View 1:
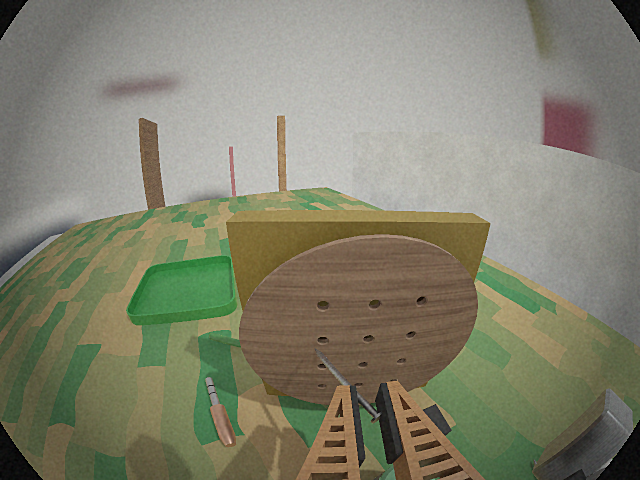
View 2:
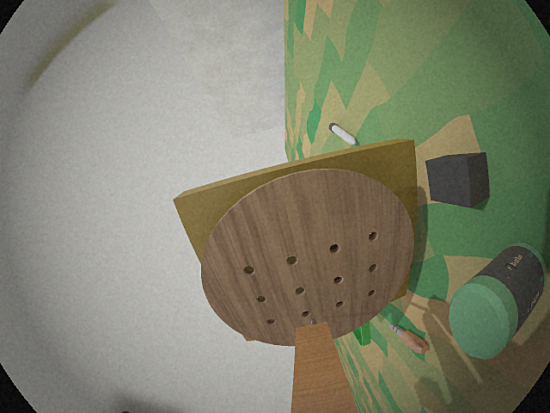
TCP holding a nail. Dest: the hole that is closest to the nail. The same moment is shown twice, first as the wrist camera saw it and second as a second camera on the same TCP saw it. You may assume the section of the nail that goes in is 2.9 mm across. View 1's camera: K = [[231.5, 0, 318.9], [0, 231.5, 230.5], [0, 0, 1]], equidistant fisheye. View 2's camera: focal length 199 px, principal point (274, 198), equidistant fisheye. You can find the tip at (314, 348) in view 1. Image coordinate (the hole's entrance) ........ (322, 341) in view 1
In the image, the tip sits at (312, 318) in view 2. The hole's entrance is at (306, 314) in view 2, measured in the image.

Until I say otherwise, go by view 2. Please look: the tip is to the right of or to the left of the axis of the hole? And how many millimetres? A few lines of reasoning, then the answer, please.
Tip at (312, 318), hole at (306, 314)
Gap along the axis ≈ 1.9 mm
Pushed straight in, it lands at (312, 316)
Its miss has a component of 5.5 px to the right
Scale that way ≈ 1.63 px/mm
Offset = 5.5 / 1.63 = 3.4 mm
Answer: 3.4 mm right
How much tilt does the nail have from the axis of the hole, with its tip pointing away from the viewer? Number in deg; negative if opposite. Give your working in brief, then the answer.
If it were straight, the nail would be seen about 54° from end-on
It's seen about 21° from end-on
Its rear end leans 54 - 21 = 33° toward the viewer, so its tip points away from the viewer
Answer: 33
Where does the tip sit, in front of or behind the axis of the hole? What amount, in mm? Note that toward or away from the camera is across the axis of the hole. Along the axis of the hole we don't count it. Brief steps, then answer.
View 2: tip at (312, 318), hole at (306, 314)
View 1: tip at (314, 348), hole at (322, 341)
Let g be the gap along the axis, d the offset away from view 2's camera, and s the offset to the right in view 2
s ≈ 3.4 mm
In view 2 it looks 3.8 mm out along the axis: 0.79 g + 0.62 d - 0.01 s = 3.8
In view 1 it looks -3.8 mm across the axis (right is positive): -1.0 d - 0.01 s = -3.8
Solving: g = 1.9 mm, d = 3.8 mm
Answer: 3.8 mm behind
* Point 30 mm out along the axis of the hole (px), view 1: (323, 396)
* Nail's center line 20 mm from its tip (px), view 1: (339, 377)
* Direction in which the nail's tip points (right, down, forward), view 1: [-0.53, -0.30, 0.79]
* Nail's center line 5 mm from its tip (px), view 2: (313, 321)
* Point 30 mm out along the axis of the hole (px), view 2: (315, 355)
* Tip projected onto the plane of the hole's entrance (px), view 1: (314, 345)
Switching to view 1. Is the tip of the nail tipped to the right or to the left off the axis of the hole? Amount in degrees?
32° left
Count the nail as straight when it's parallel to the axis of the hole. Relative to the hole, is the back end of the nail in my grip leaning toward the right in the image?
Yes
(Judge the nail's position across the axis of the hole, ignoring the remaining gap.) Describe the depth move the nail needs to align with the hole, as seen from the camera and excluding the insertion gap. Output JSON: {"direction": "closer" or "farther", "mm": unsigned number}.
{"direction": "closer", "mm": 3.4}
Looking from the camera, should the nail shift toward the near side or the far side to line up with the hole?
Near side
